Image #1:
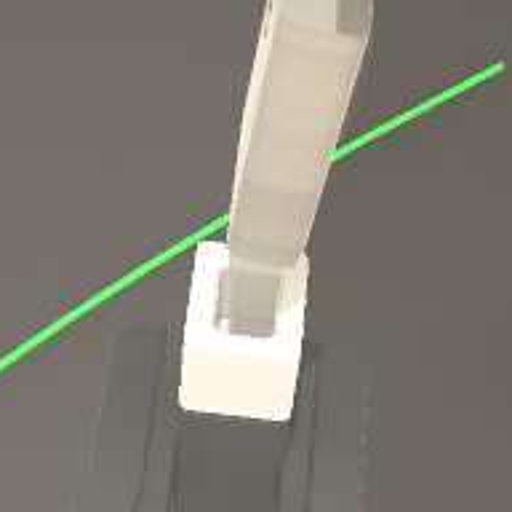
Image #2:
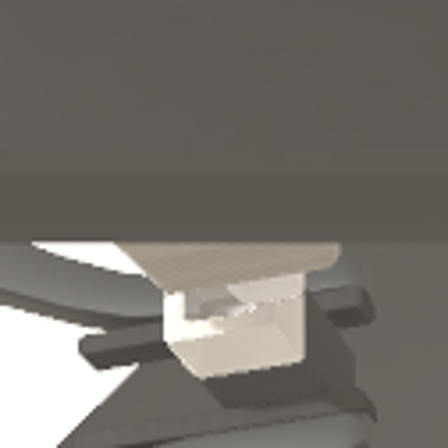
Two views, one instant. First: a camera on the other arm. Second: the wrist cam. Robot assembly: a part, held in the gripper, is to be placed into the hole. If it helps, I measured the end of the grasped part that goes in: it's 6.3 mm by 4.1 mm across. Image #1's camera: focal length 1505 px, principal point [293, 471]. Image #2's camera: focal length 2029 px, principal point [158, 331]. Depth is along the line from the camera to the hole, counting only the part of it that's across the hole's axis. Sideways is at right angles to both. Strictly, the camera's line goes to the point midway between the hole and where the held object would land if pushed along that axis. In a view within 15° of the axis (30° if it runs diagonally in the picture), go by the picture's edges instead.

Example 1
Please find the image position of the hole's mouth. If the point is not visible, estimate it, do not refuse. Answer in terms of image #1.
[247, 298]

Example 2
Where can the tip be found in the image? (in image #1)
[256, 245]

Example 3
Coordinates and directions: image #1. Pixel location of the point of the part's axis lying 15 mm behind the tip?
[292, 99]

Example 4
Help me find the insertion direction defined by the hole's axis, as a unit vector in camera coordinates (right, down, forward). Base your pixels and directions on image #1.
[-0.10, 0.58, 0.81]

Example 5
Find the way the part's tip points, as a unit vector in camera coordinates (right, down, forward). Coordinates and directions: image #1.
[-0.20, 0.58, 0.79]

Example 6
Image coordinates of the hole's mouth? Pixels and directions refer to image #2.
[219, 292]

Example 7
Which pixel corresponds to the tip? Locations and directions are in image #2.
[272, 282]

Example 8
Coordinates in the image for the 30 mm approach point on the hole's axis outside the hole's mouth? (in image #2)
[82, 121]

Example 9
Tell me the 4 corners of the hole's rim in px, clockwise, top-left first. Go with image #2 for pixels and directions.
[184, 275], [255, 262], [254, 309], [183, 321]

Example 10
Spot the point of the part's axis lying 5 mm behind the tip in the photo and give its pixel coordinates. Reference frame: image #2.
[254, 260]

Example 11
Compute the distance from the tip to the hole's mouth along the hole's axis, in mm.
0.4

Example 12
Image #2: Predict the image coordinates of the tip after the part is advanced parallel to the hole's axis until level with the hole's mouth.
[274, 283]

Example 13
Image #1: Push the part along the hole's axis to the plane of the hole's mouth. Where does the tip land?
[255, 248]

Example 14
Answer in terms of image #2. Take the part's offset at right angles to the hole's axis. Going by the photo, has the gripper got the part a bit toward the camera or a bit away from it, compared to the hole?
A bit toward the camera, 3.1 mm.

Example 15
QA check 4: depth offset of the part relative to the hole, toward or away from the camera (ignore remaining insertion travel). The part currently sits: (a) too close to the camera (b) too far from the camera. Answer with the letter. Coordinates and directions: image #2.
a

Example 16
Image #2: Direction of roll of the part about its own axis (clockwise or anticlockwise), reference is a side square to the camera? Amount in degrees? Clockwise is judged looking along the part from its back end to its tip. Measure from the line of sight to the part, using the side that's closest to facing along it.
35° clockwise

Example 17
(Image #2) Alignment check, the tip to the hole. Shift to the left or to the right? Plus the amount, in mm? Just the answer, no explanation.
4.5 mm left

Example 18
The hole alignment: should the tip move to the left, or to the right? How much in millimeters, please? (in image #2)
4.5 mm left

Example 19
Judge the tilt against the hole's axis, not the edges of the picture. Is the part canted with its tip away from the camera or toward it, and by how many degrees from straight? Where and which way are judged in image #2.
Tip away from the camera, 5°

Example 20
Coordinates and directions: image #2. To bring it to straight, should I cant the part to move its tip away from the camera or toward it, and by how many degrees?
Tip toward the camera, 5°
